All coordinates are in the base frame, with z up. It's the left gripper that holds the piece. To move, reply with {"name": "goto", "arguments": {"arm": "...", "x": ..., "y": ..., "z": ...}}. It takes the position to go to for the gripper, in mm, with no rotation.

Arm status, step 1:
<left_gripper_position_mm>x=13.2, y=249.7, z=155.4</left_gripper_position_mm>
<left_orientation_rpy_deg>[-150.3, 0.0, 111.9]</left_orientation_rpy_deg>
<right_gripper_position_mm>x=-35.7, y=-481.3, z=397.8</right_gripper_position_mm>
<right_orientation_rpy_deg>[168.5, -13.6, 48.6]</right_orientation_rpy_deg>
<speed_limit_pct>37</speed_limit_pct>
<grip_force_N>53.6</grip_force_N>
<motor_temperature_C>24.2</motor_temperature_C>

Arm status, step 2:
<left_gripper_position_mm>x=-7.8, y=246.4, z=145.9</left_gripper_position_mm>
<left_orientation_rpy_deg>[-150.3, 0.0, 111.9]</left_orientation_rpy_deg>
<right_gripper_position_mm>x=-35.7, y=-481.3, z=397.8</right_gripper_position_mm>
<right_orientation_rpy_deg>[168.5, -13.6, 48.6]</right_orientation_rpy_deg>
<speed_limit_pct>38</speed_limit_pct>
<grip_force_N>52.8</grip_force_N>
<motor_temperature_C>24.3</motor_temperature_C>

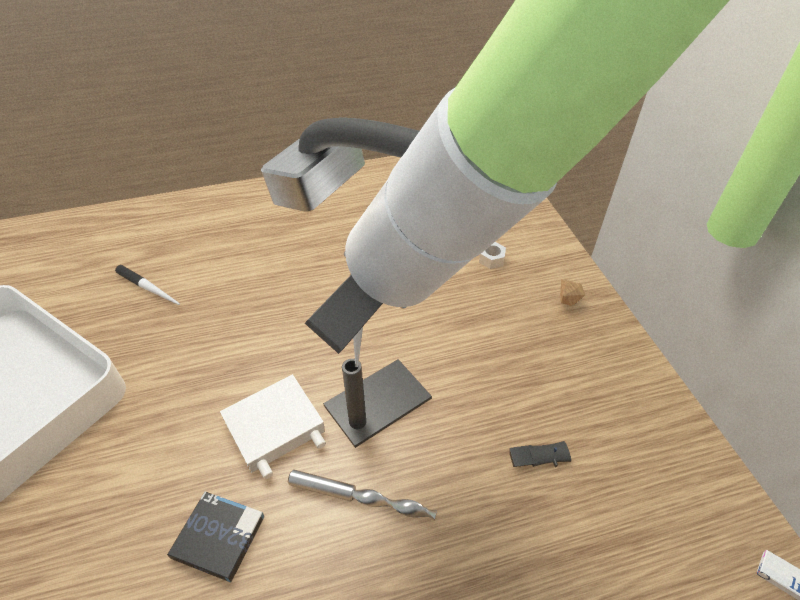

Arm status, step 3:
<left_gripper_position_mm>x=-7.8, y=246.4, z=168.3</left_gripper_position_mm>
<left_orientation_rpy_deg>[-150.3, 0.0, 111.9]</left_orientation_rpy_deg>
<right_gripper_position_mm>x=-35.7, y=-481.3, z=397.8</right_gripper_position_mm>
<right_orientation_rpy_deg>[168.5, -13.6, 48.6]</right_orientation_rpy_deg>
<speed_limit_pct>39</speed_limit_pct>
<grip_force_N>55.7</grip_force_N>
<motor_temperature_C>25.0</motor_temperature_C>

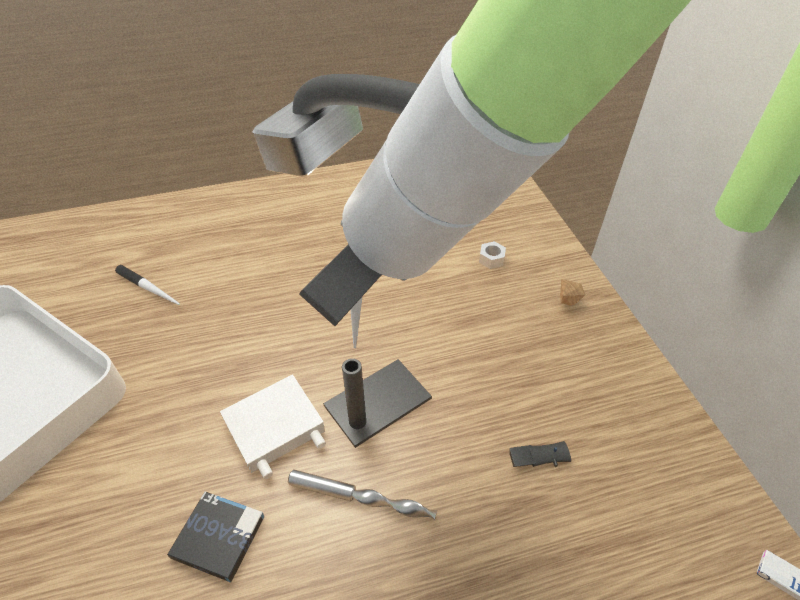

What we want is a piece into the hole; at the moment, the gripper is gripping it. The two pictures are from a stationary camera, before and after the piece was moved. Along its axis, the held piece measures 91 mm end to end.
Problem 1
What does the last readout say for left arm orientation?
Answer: [-150.3, 0.0, 111.9]
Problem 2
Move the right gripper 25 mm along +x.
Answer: {"name": "goto", "arguments": {"arm": "right", "x": -10.7, "y": -481.3, "z": 397.8}}
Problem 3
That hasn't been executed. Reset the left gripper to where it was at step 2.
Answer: {"name": "goto", "arguments": {"arm": "left", "x": -7.8, "y": 246.4, "z": 145.9}}
